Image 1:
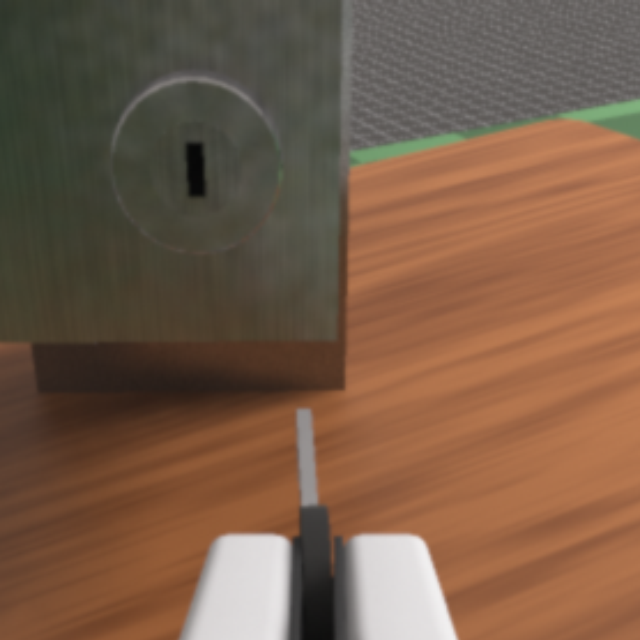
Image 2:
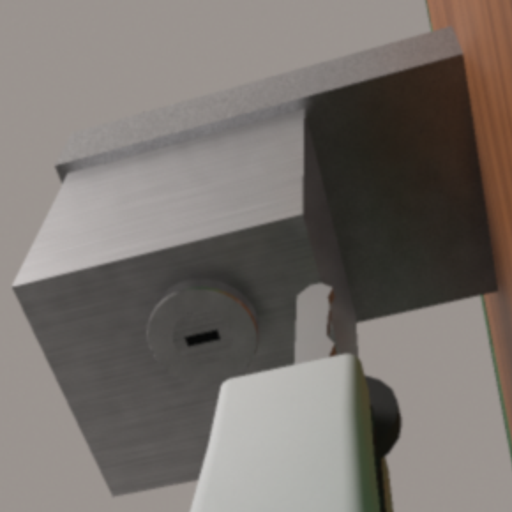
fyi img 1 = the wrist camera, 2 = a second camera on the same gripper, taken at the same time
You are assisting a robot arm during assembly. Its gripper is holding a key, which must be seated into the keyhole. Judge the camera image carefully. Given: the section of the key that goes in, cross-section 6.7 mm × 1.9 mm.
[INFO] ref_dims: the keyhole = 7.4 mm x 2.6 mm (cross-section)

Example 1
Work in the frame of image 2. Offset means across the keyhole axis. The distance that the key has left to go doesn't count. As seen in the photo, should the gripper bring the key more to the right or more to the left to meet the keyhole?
It should bring it more to the left.
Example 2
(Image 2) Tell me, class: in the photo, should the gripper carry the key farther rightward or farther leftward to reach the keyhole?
It should carry it farther leftward.
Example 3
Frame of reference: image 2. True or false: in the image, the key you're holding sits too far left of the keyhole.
False
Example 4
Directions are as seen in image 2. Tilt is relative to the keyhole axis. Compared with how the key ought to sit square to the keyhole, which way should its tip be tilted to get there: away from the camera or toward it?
Toward it
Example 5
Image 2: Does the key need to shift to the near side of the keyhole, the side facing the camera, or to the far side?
far
